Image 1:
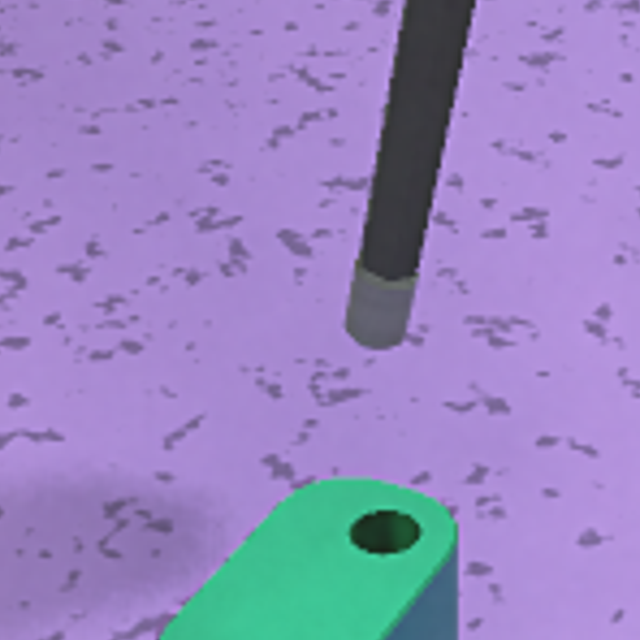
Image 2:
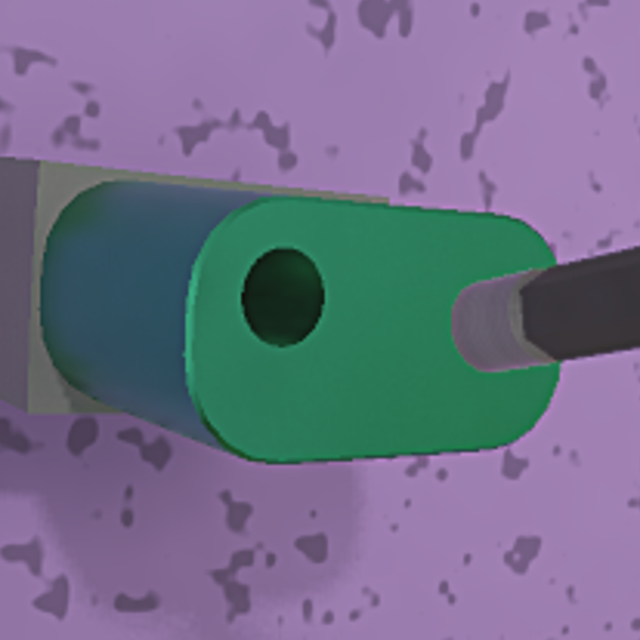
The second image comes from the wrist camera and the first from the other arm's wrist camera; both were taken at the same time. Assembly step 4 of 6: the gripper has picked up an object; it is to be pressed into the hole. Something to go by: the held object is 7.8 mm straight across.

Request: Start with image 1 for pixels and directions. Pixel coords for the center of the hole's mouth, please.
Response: (384,532)
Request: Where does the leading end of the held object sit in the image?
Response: (373,335)
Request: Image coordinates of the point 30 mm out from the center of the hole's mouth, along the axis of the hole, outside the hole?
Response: (377,326)
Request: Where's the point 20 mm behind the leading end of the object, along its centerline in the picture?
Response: (404,177)
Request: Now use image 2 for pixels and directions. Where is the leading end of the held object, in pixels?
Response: (479,328)
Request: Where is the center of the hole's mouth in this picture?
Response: (283,297)
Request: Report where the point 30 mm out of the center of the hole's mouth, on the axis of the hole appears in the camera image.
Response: (469,331)
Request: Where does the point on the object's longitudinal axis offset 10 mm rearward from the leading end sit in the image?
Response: (555,313)
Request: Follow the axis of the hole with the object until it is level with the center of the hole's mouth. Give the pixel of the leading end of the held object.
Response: (296,295)
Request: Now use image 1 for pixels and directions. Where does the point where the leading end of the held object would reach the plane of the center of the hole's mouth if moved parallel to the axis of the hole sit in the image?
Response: (381,538)
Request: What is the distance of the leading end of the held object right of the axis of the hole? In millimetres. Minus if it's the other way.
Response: -1
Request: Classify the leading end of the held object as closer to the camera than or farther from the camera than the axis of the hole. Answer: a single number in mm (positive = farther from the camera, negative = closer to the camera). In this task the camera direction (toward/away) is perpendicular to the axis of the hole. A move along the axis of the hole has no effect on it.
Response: -1
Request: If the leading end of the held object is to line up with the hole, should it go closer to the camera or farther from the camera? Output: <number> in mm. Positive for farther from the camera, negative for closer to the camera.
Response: 1
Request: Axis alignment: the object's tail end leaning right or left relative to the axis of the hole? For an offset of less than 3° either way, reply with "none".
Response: right
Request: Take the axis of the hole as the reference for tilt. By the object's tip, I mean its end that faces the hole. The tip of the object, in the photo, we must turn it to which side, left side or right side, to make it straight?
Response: right
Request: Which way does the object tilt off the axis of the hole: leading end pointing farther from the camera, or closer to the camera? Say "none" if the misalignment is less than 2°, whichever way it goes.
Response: farther
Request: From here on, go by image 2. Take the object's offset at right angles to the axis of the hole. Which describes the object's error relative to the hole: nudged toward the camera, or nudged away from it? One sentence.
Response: It's nudged away from the camera.
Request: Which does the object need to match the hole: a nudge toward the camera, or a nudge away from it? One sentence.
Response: It needs a nudge toward the camera.
